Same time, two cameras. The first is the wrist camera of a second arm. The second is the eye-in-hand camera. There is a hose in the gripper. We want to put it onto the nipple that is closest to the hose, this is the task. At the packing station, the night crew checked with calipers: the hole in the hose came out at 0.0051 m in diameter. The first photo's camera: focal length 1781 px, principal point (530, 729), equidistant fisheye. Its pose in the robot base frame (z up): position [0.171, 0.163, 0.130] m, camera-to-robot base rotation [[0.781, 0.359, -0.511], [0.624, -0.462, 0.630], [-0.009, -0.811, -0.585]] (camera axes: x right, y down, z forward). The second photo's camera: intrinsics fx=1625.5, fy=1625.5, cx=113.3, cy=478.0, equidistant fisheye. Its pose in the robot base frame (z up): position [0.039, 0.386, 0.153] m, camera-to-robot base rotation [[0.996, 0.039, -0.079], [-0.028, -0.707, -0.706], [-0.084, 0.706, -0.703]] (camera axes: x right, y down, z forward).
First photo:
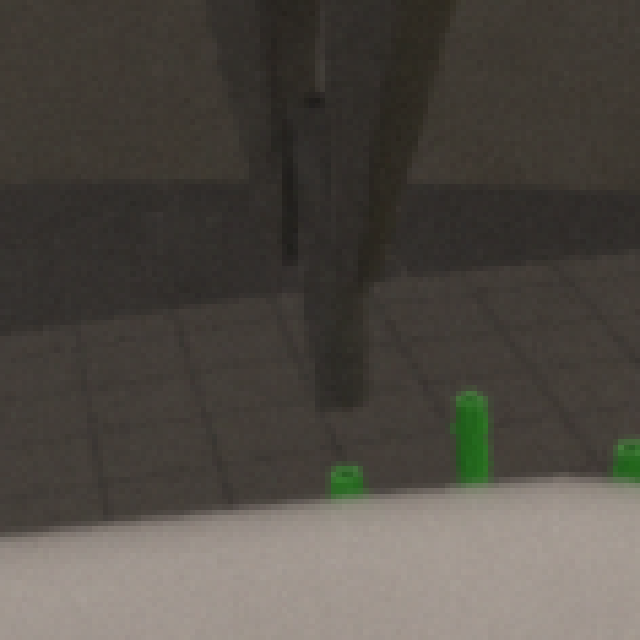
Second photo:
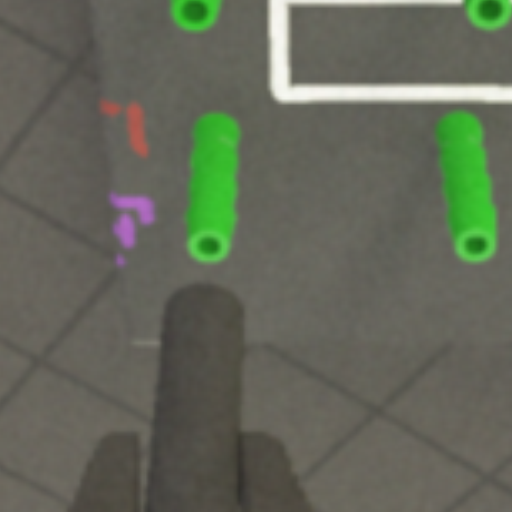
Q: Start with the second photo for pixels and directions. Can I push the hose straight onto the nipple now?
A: Yes. It's lined up and straight, so push it straight on.
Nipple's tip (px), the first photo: (345, 472)
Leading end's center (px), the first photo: (341, 397)
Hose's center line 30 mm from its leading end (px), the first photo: (326, 153)
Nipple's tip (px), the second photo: (208, 246)
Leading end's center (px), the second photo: (204, 312)
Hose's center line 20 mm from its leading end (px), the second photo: (193, 473)
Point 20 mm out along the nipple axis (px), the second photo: (199, 390)
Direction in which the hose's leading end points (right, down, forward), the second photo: [0.08, -0.71, 0.70]
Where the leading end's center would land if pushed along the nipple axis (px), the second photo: (208, 245)
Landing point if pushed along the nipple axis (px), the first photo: (346, 472)

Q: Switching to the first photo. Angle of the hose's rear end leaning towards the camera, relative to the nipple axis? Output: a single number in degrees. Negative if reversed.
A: 0
